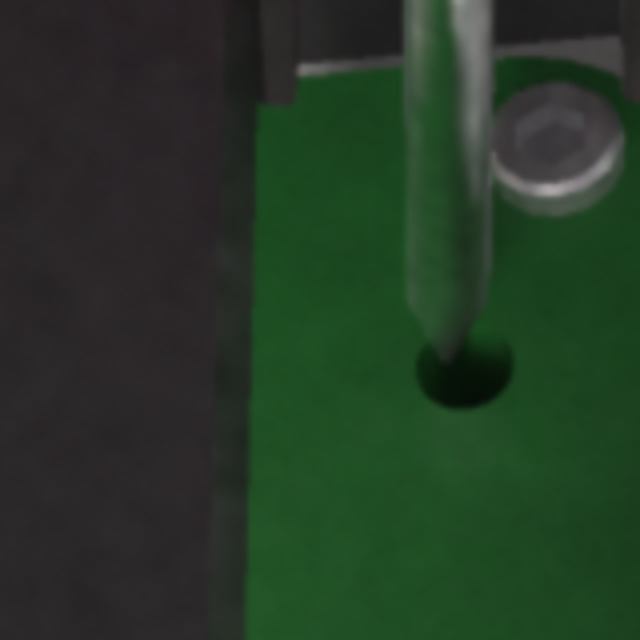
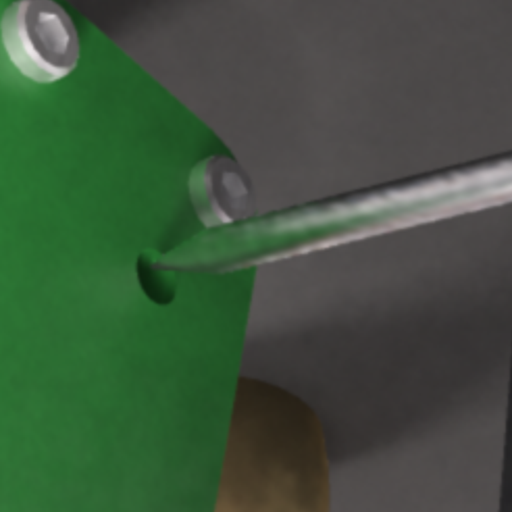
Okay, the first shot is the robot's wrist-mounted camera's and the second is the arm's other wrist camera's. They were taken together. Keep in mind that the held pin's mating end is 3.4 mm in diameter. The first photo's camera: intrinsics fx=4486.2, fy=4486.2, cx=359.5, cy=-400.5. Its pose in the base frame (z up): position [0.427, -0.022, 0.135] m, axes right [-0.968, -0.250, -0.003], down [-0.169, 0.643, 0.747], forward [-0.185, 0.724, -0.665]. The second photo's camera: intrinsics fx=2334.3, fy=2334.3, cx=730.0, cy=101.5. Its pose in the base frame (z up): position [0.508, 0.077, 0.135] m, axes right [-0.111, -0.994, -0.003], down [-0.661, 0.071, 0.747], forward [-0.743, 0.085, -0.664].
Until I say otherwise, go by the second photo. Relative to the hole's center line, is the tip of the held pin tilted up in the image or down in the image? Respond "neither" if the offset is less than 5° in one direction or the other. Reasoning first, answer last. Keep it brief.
Tip at (152, 265)
20 mm back along its center line: (407, 202)
If it were straight, that would be at (384, 174)
The difference has a component of 34.0 px down in the image
At about 14.89 px/mm, that's 34.0 / 14.89 = 2.3 mm
Its back end leans asin(2.3 / 20) = 7° that way, so its tip points up in the image
Answer: Up

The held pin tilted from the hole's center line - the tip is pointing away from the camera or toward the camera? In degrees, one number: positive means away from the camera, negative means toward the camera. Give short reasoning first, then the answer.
If it were straight, the held pin would be seen about 54° from end-on
It's seen about 59° from end-on
Its back end leans 59 - 54 = 5° away from the camera, so its tip points toward the camera
Answer: -5
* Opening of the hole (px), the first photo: (465, 366)
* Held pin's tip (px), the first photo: (446, 357)
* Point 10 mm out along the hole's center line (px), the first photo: (429, 233)
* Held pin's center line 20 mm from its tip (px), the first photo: (449, 77)
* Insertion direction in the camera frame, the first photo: [0.16, 0.66, 0.74]
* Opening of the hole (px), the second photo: (156, 276)
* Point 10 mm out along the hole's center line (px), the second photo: (269, 232)
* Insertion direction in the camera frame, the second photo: [-0.87, 0.33, 0.38]
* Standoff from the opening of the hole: 0.2 mm
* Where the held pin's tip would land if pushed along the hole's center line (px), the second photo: (150, 266)
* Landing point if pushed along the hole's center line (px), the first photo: (447, 359)

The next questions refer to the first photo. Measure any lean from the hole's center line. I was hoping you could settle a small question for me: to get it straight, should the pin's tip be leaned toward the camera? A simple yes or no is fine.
Yes

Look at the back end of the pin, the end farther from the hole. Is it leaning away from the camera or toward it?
Toward it
